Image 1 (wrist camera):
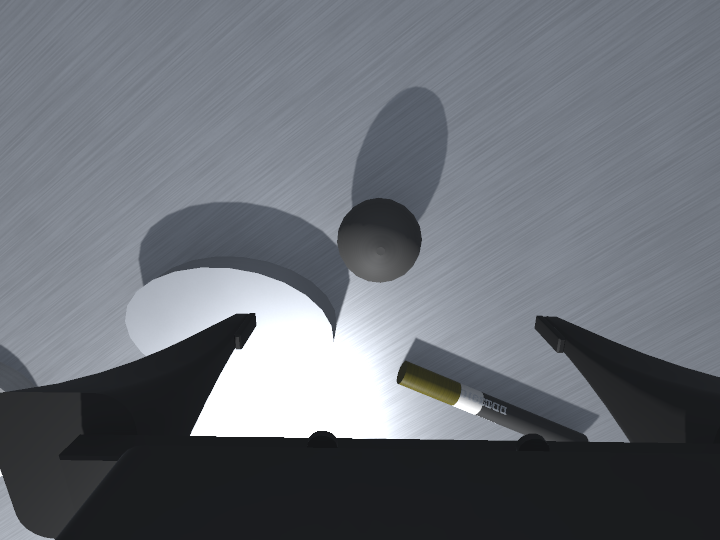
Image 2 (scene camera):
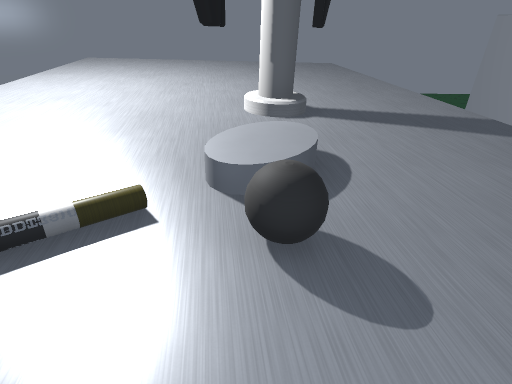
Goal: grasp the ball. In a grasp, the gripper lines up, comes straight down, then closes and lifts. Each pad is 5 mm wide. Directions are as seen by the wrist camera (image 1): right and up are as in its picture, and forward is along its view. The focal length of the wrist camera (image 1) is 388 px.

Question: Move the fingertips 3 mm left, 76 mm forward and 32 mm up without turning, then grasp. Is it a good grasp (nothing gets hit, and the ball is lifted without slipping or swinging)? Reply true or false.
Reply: true

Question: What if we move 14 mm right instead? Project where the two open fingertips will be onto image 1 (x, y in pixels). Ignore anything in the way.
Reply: (294, 319) and (573, 321)

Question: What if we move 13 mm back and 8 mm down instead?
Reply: (245, 348) and (553, 352)
